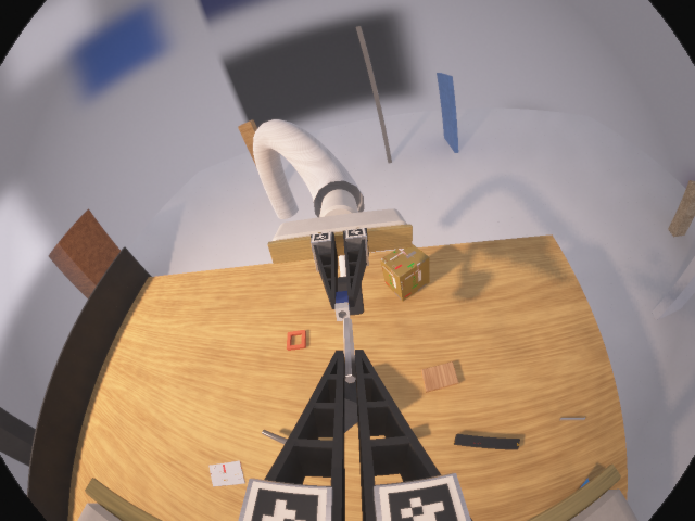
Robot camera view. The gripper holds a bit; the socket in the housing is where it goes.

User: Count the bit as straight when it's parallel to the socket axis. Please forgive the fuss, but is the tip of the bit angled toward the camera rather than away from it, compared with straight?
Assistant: No
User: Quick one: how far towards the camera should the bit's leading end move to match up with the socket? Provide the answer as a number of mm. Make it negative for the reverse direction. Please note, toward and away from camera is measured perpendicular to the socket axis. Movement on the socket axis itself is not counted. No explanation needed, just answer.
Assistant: -2.4
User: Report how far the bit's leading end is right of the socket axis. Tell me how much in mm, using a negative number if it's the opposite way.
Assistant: 2.6
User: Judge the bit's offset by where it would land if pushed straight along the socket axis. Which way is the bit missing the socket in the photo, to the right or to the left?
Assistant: It's missing it to the right.
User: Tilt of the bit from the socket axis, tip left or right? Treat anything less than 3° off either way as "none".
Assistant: none
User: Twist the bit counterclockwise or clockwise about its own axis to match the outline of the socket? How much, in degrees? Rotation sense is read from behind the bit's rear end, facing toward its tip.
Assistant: Hard to tell from this view: probably between 10° clockwise and 25° counterclockwise. A closer look or another angle would help.
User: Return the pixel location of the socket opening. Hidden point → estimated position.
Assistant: [342, 314]
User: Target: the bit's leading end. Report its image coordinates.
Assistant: [347, 320]
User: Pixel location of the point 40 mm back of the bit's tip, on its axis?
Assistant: [350, 370]
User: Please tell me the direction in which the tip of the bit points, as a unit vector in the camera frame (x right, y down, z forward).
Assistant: [-0.03, -0.26, 0.96]
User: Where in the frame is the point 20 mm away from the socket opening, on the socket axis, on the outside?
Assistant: [342, 333]
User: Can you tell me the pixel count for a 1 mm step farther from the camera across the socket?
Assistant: 1.5
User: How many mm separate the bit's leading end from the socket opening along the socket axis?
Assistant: 11.2 mm
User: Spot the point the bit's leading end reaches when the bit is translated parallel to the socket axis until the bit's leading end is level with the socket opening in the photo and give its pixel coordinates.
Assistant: [347, 310]
